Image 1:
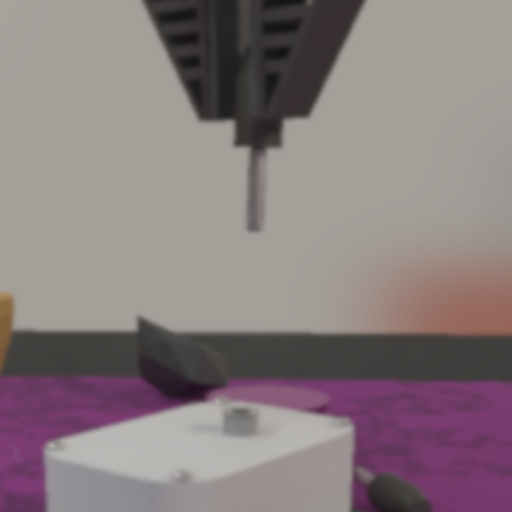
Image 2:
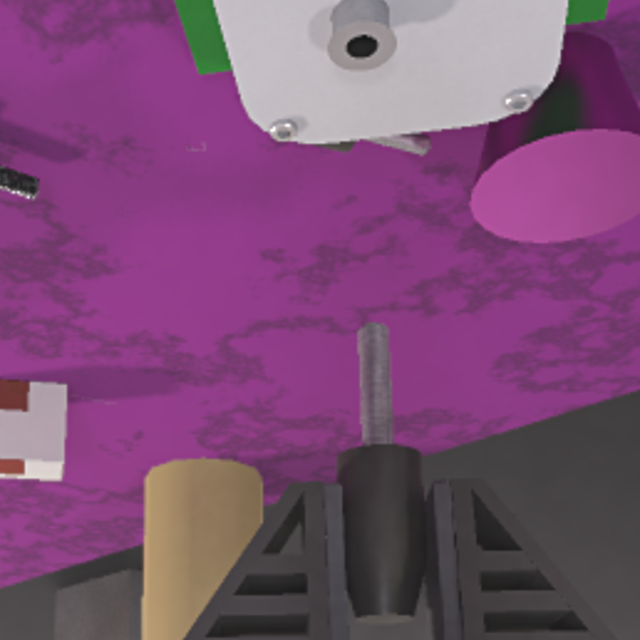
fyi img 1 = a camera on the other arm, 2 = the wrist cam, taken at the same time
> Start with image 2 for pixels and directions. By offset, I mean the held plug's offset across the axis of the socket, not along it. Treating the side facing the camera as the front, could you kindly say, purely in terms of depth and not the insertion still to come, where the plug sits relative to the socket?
Behind it

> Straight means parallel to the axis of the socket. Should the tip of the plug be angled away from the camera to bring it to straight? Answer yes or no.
yes

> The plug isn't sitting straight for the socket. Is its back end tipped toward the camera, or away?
Away
